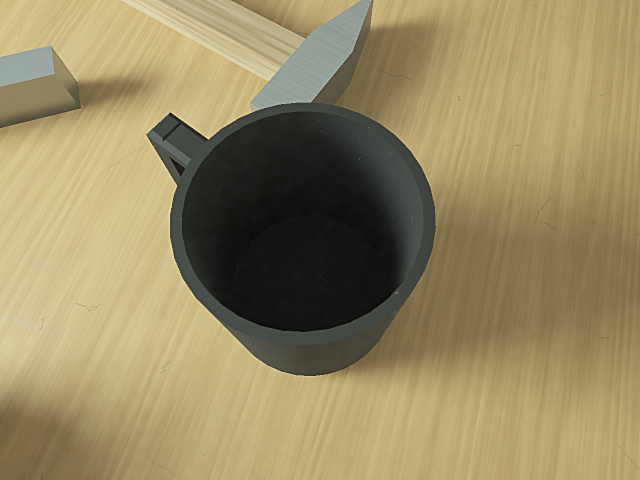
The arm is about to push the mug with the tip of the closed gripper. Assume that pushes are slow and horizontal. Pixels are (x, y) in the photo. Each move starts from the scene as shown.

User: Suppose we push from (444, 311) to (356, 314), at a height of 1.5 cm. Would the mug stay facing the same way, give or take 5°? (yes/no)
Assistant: no

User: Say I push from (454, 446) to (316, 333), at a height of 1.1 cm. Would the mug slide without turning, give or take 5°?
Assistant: No

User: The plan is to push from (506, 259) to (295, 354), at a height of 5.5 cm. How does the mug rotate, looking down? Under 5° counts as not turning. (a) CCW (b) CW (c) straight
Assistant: b

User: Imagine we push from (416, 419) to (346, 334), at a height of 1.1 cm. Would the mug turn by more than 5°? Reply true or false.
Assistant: false

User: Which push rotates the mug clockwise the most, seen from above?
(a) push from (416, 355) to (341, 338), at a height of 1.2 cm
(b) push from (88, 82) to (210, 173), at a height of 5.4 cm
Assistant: (a)
